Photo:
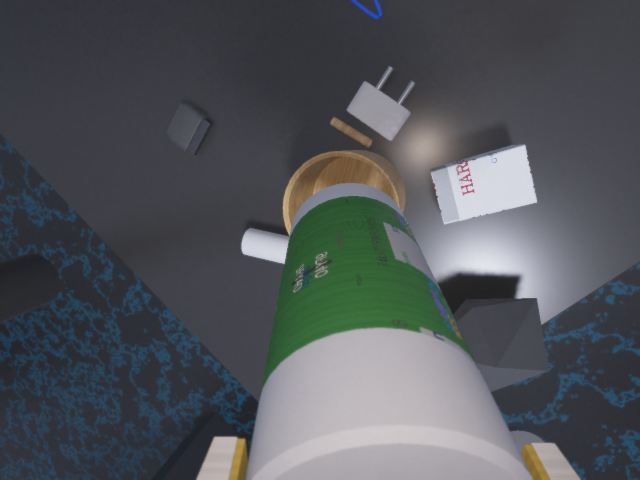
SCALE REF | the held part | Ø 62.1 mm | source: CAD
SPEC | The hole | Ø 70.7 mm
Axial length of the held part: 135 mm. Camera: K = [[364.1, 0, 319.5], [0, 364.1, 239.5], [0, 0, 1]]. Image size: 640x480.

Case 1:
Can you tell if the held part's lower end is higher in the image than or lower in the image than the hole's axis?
lower
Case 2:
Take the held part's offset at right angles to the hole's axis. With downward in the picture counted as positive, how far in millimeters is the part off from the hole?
+5.9 mm
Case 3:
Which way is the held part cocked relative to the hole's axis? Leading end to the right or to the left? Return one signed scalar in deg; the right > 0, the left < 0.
-14.7
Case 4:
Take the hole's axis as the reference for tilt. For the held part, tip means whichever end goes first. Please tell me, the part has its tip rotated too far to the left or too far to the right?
Too far to the left.
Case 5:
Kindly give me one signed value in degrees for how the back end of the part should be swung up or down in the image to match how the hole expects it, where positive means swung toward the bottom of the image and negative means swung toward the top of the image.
-13.0°
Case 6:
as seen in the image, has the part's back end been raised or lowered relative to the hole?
it's been lowered.
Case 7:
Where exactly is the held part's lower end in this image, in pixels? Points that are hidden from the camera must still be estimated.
[348, 237]
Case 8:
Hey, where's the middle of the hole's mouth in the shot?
[338, 212]
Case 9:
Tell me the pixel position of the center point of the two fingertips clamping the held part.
[379, 470]
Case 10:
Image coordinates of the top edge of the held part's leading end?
[350, 185]
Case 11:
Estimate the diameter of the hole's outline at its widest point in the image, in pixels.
110 px
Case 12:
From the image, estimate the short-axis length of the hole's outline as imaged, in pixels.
105 px
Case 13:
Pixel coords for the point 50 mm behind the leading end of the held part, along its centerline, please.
[355, 291]
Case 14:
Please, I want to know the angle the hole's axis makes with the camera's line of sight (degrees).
16.0°
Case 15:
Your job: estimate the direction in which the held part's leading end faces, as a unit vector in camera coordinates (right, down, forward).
[0.01, -0.46, 0.89]
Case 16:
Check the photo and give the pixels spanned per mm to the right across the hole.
1.5
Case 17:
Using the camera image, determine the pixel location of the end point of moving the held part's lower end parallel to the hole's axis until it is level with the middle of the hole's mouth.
[360, 222]
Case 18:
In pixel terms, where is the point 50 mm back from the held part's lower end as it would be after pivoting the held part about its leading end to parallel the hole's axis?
[324, 265]
